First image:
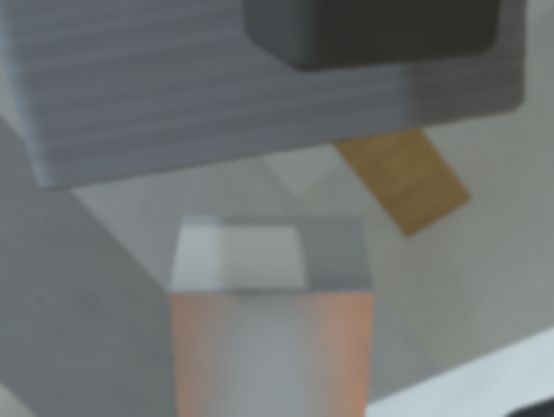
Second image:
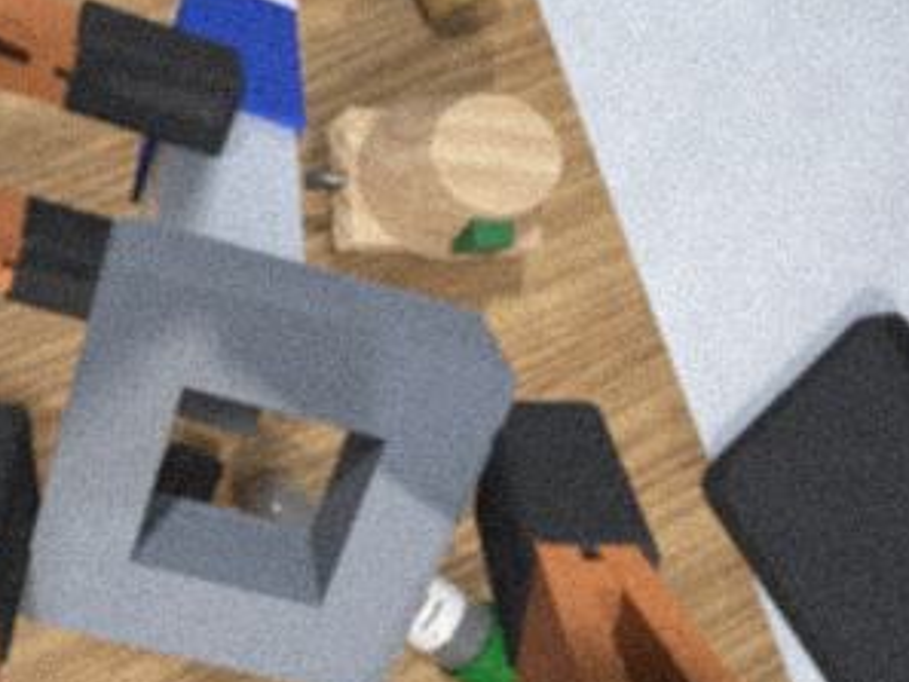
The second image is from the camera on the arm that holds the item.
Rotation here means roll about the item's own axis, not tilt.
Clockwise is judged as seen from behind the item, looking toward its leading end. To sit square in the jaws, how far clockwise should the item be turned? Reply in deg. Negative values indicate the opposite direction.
-17

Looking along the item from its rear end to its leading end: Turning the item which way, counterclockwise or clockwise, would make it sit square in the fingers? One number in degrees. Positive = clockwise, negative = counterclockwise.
-17

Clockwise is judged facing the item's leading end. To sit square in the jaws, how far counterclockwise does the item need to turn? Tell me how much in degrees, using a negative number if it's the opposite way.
-17

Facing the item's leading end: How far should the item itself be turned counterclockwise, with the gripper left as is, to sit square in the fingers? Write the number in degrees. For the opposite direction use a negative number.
-17

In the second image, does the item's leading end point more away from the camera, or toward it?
away
